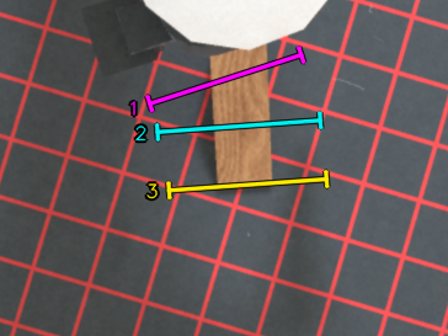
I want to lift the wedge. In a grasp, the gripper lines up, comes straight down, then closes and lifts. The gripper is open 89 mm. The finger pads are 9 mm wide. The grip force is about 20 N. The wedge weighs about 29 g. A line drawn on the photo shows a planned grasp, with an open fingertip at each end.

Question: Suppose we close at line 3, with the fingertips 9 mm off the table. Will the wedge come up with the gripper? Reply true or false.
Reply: false
